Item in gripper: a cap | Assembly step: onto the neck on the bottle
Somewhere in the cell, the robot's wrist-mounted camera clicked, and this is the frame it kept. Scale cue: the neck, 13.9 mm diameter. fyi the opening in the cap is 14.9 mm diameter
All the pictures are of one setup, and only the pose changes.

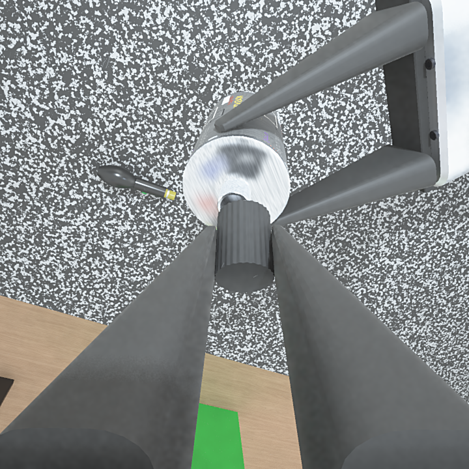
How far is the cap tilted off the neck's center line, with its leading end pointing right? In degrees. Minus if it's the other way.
-4
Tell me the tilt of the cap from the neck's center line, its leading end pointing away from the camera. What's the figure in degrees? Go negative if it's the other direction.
-18
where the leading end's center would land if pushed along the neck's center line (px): (244, 205)
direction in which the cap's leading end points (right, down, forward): [0.01, -0.79, 0.61]
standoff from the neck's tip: 10.0 mm

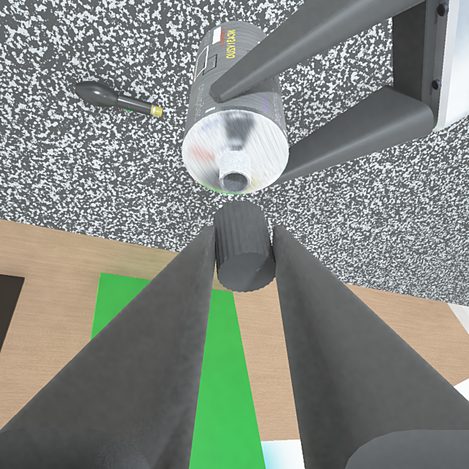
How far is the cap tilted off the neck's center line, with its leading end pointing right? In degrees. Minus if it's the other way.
-6
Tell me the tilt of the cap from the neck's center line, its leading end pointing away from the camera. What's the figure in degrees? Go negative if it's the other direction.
9
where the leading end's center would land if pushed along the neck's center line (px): (238, 182)
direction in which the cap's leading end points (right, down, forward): [-0.10, -0.68, 0.73]
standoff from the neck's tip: 21.7 mm

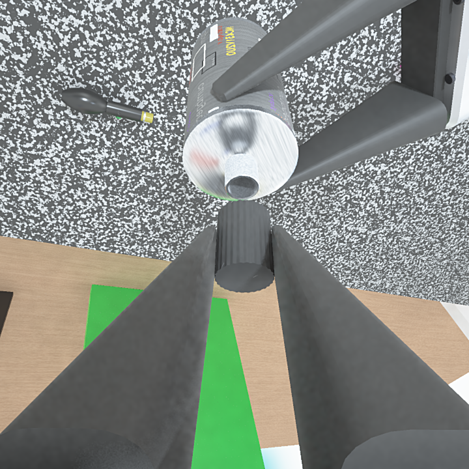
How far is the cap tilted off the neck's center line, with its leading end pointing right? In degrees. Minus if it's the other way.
2
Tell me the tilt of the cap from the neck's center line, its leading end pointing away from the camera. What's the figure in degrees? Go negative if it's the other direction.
-1
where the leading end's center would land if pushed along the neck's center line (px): (242, 198)
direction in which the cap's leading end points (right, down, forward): [0.01, -0.79, 0.61]
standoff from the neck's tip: 10.7 mm

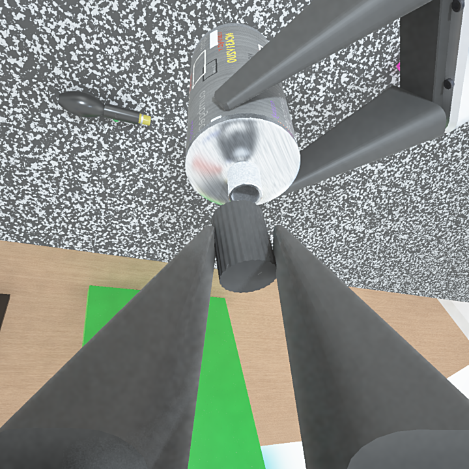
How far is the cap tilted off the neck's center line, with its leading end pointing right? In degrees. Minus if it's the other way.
-6
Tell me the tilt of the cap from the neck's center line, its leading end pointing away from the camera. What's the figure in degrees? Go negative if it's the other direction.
1
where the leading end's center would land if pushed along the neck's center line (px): (235, 202)
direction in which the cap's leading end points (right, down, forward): [-0.15, -0.76, 0.63]
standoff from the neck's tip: 8.8 mm
